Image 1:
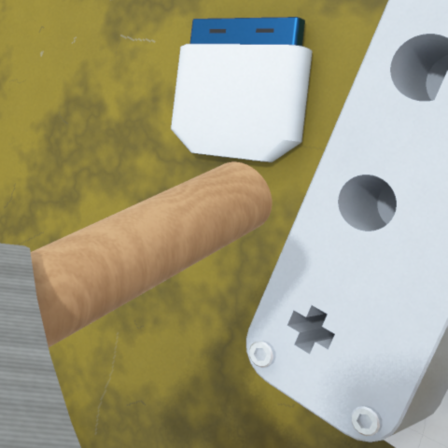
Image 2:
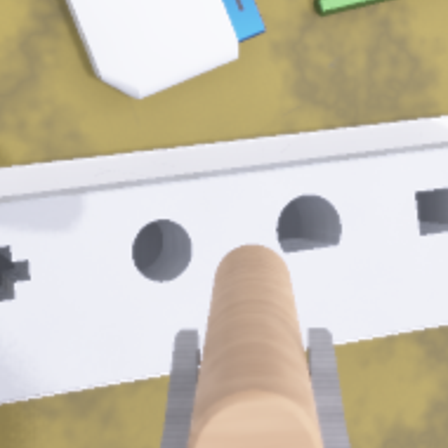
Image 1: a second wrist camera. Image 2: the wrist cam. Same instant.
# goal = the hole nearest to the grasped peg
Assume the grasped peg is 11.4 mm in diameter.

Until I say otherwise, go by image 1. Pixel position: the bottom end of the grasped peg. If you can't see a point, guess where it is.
(241, 194)

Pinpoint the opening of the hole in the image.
(366, 202)

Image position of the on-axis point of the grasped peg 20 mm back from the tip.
(167, 232)

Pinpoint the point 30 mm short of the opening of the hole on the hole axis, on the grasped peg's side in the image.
(305, 198)

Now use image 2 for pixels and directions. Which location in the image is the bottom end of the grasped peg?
(252, 282)

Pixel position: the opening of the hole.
(162, 250)

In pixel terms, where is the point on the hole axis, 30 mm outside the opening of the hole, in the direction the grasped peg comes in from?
(206, 265)

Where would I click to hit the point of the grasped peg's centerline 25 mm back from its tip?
(253, 319)

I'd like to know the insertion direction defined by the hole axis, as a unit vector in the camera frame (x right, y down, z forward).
[-0.30, 0.10, 0.95]

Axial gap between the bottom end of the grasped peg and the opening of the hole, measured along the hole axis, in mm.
54.3 mm

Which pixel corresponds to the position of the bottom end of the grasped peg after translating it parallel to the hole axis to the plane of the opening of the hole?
(162, 252)

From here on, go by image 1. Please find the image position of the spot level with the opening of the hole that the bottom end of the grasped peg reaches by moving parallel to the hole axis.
(367, 203)

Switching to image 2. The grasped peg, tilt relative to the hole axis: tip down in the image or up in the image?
Up

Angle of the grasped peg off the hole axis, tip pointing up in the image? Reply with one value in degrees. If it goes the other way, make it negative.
5

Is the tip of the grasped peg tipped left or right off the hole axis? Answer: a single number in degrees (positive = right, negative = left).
18

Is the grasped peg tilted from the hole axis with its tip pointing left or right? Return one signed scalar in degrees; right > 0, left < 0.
18

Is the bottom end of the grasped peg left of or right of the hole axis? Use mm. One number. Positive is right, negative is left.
0.0
